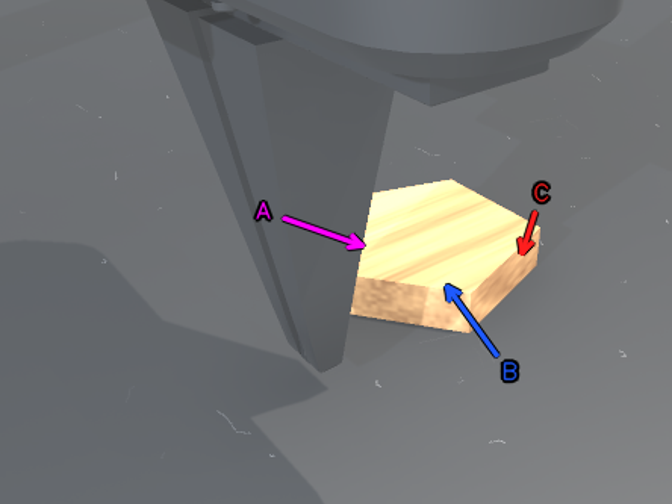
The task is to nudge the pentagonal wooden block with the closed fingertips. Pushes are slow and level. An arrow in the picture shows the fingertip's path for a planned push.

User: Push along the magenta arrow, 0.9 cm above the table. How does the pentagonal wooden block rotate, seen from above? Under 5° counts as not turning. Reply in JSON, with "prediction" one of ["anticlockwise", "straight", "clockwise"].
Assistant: {"prediction": "anticlockwise"}
